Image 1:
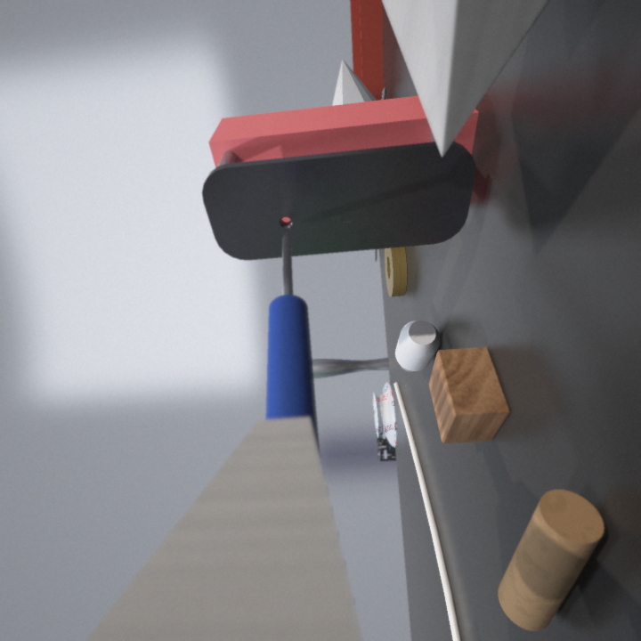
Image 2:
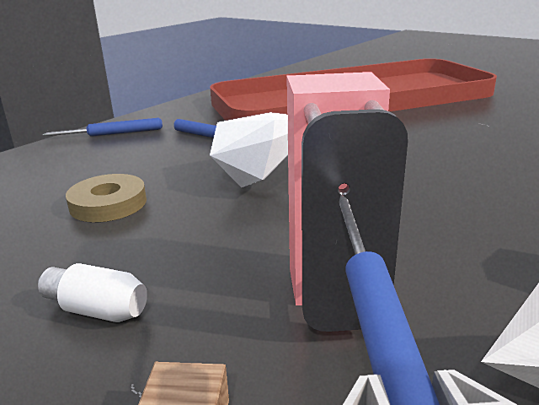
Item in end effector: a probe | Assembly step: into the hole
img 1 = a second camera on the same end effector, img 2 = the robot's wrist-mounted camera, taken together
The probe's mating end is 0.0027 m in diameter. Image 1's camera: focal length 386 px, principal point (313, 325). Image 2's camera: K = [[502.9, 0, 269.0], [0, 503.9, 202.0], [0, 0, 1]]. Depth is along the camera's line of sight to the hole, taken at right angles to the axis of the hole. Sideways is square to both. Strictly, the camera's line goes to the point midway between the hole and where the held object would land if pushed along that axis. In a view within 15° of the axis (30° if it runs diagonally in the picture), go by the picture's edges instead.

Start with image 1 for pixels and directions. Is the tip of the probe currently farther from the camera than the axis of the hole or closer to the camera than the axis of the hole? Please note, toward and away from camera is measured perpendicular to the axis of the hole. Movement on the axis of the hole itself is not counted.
Farther
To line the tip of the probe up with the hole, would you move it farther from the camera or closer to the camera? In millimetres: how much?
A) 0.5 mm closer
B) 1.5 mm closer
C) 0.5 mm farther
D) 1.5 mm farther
B
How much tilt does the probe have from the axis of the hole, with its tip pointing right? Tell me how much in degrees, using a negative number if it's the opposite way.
-4
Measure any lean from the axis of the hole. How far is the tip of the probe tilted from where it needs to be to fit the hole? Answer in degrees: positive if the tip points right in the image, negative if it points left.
-4°
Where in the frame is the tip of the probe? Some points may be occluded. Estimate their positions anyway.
(286, 233)
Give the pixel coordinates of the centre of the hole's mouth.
(285, 222)
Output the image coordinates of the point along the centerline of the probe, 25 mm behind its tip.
(287, 283)
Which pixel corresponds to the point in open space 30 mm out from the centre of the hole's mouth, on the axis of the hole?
(279, 280)
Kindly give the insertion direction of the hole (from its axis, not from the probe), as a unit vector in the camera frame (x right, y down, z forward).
[0.00, -0.69, 0.72]
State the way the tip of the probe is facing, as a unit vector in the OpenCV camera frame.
[-0.06, -0.70, 0.71]
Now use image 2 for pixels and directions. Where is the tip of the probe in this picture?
(341, 194)
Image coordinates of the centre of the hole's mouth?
(344, 188)
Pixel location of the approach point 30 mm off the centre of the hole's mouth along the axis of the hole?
(366, 239)
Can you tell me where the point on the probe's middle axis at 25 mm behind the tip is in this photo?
(357, 243)
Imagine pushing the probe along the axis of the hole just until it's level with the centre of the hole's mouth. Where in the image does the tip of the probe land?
(339, 189)
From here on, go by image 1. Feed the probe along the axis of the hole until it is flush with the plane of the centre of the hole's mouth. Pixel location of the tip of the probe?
(287, 226)
